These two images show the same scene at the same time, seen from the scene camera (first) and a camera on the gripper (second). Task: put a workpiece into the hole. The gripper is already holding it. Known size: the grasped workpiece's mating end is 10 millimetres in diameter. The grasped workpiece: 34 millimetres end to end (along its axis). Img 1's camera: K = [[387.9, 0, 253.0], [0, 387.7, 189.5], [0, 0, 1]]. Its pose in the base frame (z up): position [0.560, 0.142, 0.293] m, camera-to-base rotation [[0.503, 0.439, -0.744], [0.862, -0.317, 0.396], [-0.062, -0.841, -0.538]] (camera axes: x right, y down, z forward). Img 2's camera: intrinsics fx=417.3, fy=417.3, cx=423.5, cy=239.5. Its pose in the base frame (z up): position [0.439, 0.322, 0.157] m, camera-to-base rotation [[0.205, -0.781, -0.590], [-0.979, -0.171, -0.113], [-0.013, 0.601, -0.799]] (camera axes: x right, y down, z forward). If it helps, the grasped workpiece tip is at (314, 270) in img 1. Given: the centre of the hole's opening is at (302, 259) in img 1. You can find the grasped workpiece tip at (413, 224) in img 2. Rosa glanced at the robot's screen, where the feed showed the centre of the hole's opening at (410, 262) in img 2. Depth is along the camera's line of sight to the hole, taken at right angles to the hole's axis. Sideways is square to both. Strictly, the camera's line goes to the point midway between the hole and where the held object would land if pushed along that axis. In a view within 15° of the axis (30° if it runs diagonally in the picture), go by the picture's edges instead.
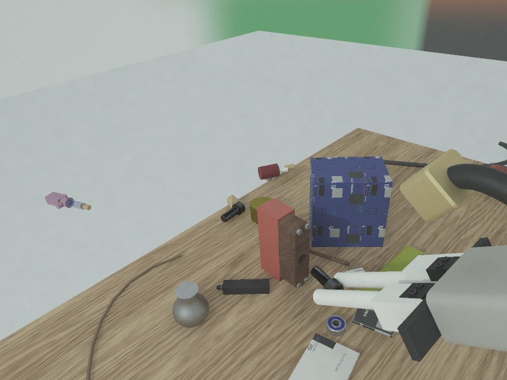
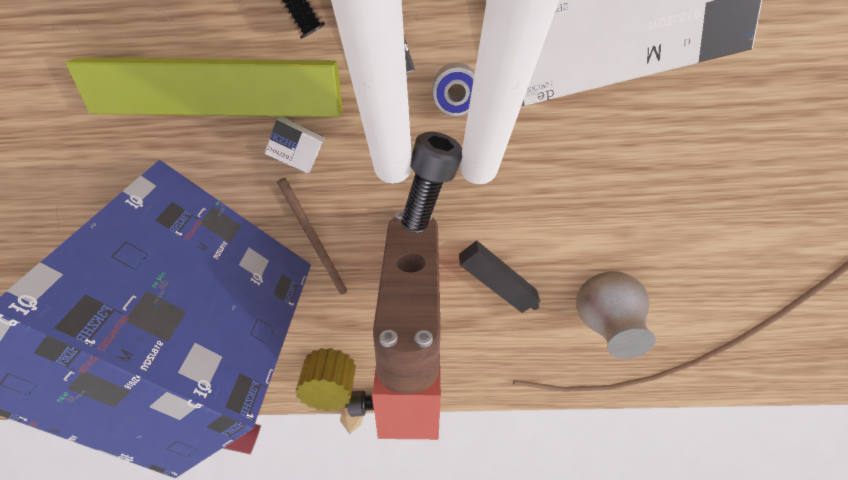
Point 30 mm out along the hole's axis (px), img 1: (327, 275)
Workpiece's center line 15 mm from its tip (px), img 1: (324, 279)
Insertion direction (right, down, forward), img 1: [-0.67, -0.37, 0.65]
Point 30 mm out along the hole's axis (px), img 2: (409, 194)
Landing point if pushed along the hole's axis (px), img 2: (414, 259)
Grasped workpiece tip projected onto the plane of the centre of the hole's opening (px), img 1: (301, 261)
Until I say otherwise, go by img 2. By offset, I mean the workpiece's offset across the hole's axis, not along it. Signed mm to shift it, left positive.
1.3 mm
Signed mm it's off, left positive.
-1.3 mm
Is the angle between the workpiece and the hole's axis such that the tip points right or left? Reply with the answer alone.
Left
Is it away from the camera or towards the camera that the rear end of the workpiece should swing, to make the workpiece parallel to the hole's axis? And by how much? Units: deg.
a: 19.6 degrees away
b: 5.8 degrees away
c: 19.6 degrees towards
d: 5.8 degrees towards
b
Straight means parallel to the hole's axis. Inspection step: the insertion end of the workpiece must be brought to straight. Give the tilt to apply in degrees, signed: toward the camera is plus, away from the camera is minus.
5.8°
